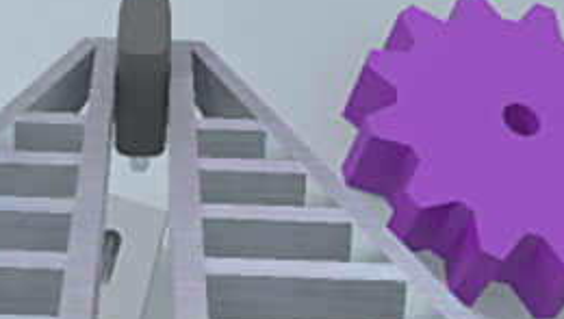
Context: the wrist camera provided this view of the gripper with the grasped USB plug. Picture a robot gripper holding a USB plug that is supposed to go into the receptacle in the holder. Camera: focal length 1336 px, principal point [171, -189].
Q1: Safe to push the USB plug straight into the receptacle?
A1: Not yet. Tilt the USB plug's tail end 7° right and 2° away from the camera, pivoting on its bottom. Twist it 12° clockwise, as seen from its tail end. Shift the USB plug 0.7 mm toward the camera. Then slide it straight in.
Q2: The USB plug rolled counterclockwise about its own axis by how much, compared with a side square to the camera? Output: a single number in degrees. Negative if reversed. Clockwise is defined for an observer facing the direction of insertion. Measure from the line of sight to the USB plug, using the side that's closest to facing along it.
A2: 0
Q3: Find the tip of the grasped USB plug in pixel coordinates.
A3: [140, 144]
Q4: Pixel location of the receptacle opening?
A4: [106, 256]
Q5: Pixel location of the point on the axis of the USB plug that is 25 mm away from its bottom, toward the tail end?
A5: [144, 22]
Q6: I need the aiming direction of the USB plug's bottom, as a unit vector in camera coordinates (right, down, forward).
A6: [-0.04, 0.72, 0.69]
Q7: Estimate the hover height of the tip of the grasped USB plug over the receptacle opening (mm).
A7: 27.5 mm
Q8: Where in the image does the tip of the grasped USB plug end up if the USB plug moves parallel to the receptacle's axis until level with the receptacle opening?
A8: [109, 253]
